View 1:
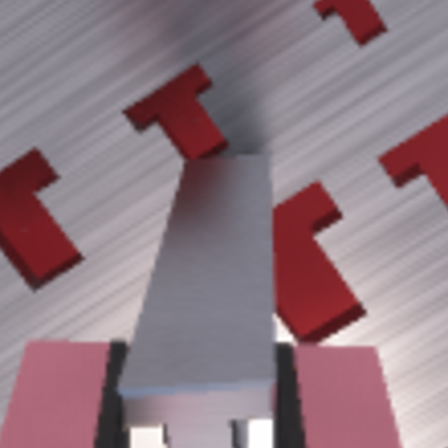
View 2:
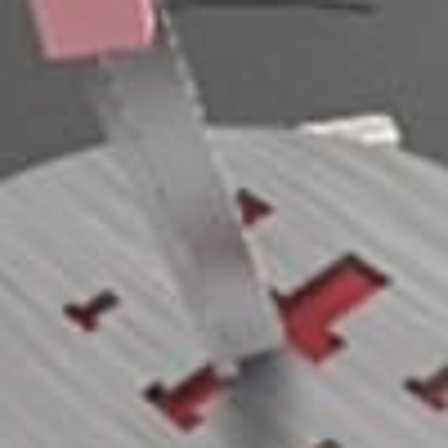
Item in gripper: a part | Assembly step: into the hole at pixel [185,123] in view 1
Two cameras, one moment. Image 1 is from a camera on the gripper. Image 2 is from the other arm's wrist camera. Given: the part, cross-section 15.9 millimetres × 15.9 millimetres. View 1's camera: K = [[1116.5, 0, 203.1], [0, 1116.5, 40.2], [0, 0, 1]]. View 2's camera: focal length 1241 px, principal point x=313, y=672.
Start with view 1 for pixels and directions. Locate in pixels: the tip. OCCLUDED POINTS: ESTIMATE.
x=231, y=196
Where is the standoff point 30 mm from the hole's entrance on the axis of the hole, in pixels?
x=182, y=180
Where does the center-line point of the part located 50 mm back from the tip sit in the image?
x=221, y=287
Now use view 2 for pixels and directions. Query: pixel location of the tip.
x=249, y=343
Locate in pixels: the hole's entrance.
x=192, y=391
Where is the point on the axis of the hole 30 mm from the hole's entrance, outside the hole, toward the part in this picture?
x=161, y=286
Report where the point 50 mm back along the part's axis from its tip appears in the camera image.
x=174, y=163
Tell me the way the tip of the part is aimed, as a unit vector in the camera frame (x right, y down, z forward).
[0.23, 0.44, 0.87]
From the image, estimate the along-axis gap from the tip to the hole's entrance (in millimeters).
3 mm
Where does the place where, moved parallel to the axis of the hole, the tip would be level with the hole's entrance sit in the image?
x=251, y=352
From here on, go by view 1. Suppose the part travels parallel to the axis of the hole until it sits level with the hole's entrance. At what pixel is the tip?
x=231, y=191
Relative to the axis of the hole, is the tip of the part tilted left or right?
right
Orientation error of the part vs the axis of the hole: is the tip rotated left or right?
right
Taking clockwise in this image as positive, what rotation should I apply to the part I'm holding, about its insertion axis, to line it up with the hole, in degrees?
-29°
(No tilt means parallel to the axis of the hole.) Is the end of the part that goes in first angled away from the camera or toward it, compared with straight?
away
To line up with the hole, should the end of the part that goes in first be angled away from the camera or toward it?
toward
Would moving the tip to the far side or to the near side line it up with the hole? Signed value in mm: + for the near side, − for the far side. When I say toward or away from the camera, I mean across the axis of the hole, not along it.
14
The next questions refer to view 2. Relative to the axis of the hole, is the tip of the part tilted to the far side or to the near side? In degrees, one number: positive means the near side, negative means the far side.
-2
